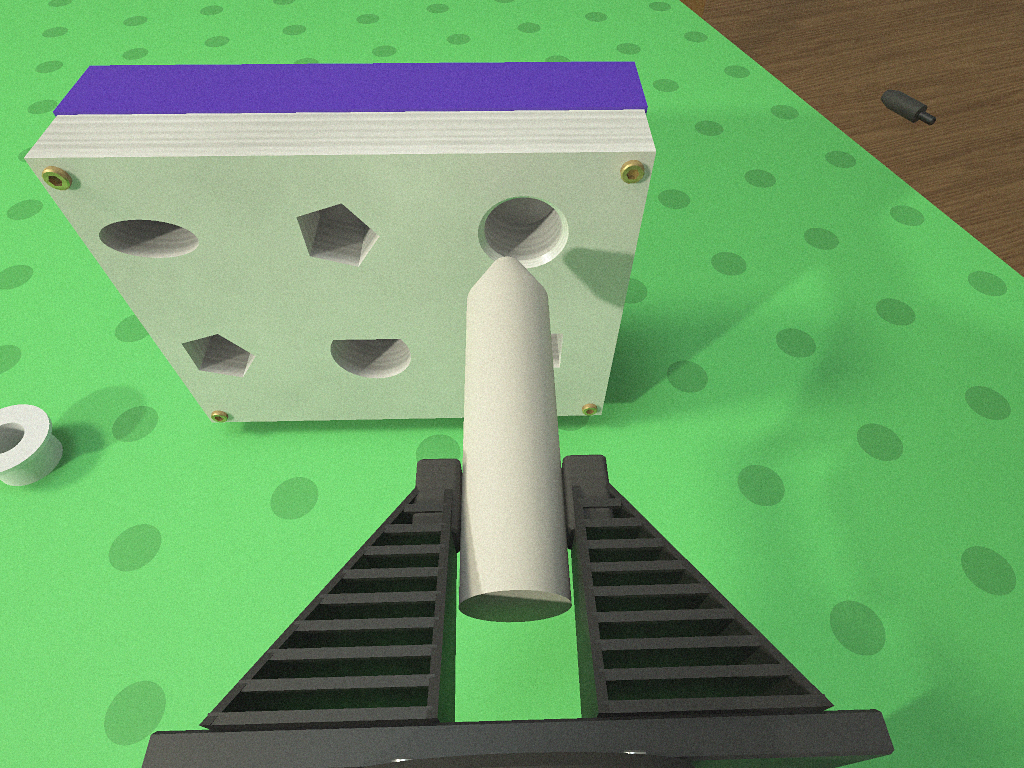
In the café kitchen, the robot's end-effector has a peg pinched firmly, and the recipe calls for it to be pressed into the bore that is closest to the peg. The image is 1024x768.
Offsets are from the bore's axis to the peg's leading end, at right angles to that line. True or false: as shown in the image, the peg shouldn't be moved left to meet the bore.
True

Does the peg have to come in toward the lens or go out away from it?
out

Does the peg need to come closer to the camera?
No.

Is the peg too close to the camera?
Yes.
